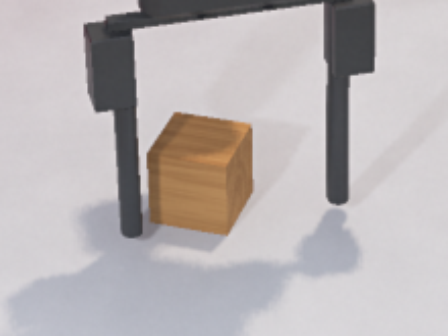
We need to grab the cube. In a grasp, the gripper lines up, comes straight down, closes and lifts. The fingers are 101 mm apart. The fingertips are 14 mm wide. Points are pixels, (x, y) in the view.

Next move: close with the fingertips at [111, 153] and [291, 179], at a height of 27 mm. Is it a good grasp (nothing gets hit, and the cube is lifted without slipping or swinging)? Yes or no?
Yes
